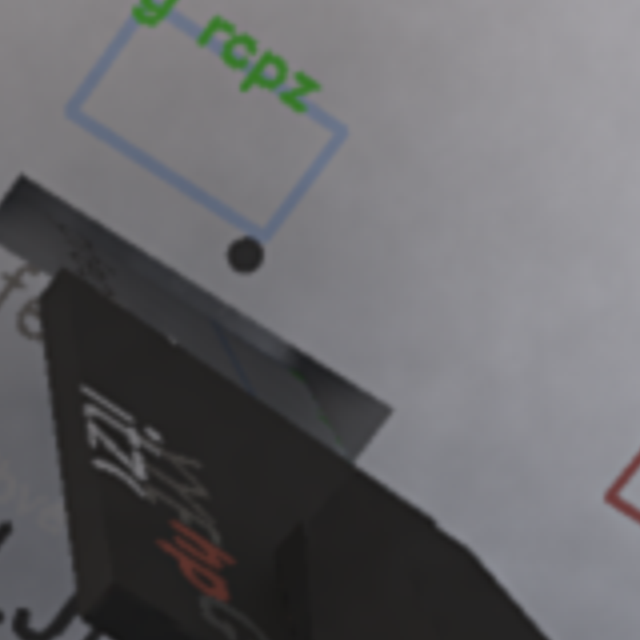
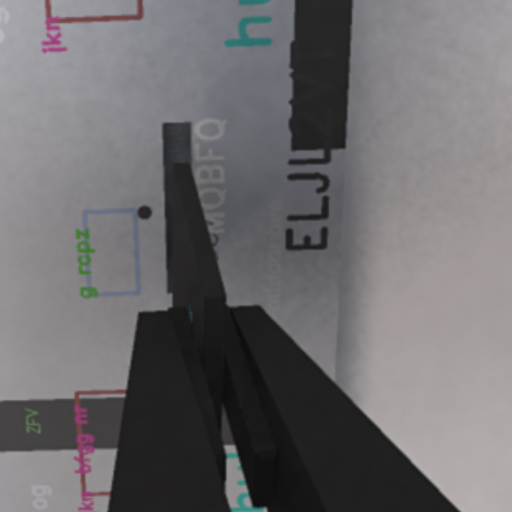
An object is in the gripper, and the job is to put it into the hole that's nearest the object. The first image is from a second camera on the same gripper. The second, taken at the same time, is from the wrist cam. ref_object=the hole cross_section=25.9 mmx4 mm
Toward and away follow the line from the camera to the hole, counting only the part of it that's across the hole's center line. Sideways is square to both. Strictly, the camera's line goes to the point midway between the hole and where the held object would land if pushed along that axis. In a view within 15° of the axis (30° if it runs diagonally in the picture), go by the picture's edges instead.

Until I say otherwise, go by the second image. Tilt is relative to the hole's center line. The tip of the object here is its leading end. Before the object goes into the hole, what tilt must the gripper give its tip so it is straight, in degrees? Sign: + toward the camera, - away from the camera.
-4°
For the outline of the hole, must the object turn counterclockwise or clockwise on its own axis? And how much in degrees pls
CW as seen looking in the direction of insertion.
counterclockwise, 1°
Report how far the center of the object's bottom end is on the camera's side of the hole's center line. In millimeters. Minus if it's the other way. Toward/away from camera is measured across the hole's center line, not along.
-0.1
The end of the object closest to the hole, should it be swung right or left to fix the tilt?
It should be swung right.
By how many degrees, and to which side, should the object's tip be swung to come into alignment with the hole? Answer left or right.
3 degrees, right
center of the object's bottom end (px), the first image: x=240, y=410
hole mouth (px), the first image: x=192, y=323
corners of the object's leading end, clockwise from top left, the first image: x=62, y=264, x=434, y=517, x=408, y=547, x=36, y=296
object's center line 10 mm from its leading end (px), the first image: x=267, y=500
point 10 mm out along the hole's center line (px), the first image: x=231, y=397
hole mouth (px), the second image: x=178, y=211
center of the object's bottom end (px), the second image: x=180, y=248
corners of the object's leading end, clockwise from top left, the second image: x=172, y=162, x=189, y=162, x=187, y=326, x=171, y=326
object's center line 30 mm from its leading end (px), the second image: x=210, y=386
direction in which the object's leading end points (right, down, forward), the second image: [-0.05, -0.46, 0.89]
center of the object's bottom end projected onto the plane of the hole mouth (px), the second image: x=177, y=211
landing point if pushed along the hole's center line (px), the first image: x=193, y=319
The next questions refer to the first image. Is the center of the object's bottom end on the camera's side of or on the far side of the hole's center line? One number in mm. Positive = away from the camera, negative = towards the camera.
-0.2
